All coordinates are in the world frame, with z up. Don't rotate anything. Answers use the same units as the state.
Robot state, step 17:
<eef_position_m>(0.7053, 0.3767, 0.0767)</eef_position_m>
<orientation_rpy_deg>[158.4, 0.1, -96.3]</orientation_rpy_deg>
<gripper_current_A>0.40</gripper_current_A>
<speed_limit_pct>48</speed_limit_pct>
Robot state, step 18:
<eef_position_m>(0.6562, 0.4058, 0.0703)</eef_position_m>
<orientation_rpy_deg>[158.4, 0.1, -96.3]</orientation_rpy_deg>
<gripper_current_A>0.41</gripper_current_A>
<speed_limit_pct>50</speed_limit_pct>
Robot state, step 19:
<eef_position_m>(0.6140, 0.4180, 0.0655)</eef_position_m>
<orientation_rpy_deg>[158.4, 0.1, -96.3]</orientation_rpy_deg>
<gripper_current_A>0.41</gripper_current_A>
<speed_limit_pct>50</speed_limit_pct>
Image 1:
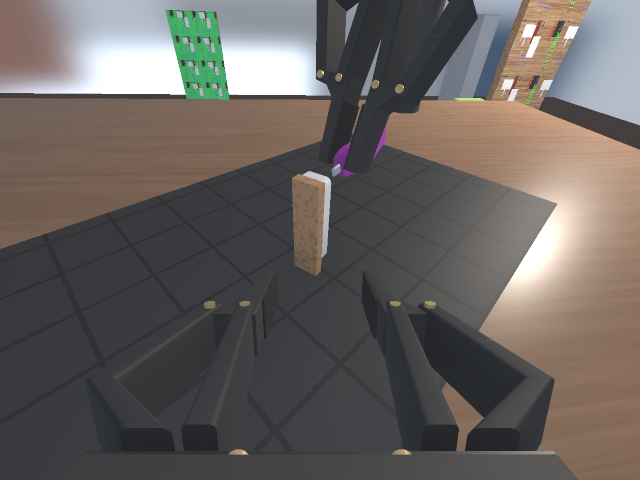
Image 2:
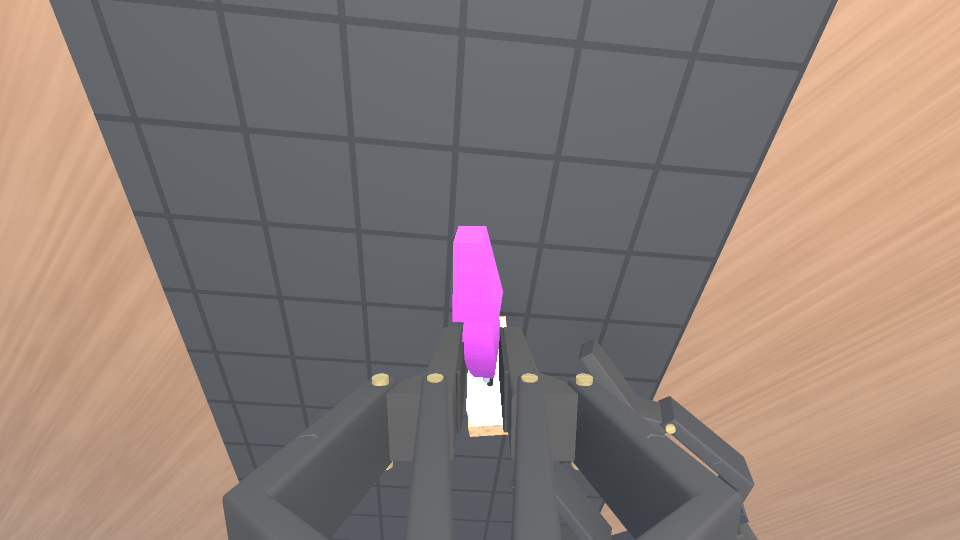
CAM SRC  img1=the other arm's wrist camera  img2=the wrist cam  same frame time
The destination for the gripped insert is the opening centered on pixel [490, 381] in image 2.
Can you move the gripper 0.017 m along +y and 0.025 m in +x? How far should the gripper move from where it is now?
(0.0250, 0.0170, 0.0000)

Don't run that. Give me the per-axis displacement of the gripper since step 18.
(-0.0422, 0.0122, -0.0048)

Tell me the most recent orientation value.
[158.4, 0.1, -96.3]
